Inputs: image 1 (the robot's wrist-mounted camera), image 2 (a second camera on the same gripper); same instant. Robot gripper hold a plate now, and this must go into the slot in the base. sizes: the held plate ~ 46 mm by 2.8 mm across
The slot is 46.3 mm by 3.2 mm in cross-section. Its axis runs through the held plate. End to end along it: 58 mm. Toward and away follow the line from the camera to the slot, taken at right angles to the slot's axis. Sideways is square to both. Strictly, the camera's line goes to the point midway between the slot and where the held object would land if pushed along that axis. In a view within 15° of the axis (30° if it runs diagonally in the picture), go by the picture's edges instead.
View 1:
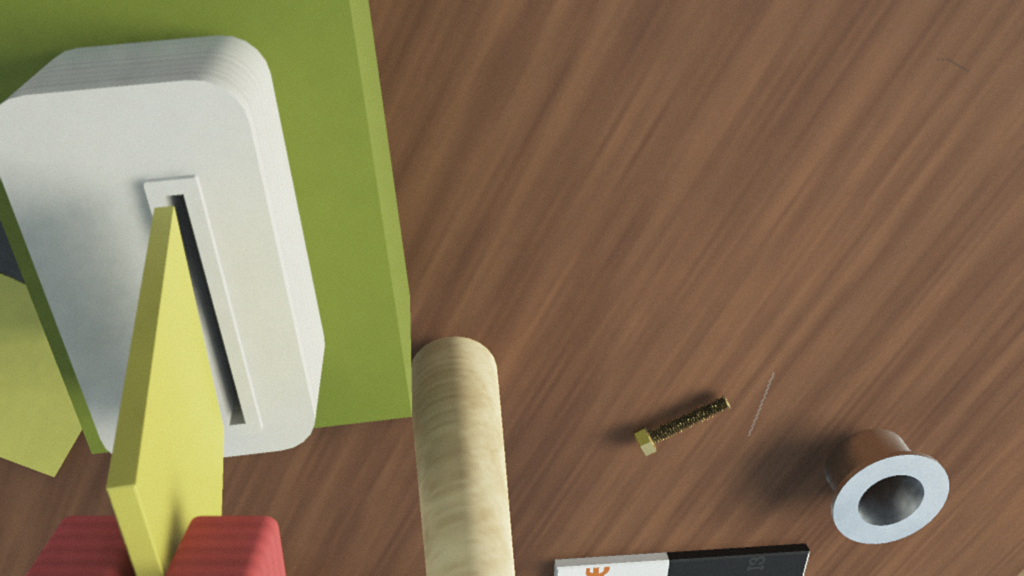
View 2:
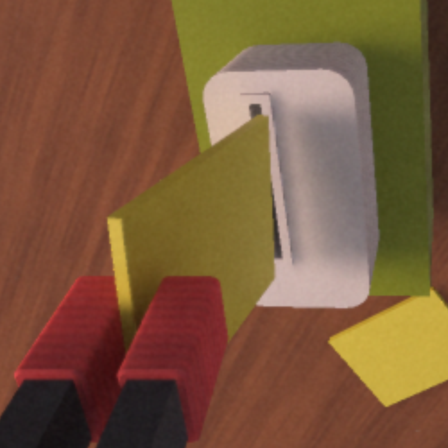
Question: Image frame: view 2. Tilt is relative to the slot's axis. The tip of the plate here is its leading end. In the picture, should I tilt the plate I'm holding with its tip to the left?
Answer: Yes
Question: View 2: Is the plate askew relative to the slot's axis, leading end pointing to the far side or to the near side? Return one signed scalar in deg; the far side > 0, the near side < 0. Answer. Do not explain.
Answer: 0
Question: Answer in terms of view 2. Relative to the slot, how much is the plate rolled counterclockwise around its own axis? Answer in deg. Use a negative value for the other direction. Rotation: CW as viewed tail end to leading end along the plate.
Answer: -4
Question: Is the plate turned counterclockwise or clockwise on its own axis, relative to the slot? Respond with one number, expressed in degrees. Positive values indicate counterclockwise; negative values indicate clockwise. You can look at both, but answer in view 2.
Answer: -4
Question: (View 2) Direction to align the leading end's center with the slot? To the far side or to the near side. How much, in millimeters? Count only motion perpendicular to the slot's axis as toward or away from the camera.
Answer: Near side, 0.5 mm
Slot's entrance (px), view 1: [207, 318]
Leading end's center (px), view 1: [192, 327]
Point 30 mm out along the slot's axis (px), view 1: [169, 430]
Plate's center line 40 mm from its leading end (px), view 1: [177, 509]
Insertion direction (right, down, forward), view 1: [-0.11, -0.50, 0.86]
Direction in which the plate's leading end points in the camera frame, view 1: [-0.23, -0.56, 0.80]
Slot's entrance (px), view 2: [266, 185]
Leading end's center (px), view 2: [267, 199]
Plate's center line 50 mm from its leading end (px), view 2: [157, 312]
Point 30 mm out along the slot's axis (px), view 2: [229, 250]
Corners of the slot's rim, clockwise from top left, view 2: [248, 104], [260, 104], [283, 259], [272, 259]
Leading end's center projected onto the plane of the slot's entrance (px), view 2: [272, 190]
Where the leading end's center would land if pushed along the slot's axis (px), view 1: [197, 312]
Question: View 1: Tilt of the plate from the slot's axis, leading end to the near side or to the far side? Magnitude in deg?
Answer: Near side, 1°
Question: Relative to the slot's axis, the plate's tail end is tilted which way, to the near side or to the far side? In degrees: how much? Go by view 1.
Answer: Far side, 1°
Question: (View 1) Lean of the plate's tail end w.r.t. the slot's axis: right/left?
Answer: Right
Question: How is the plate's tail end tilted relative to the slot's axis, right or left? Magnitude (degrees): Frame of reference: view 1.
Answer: Right, 9°
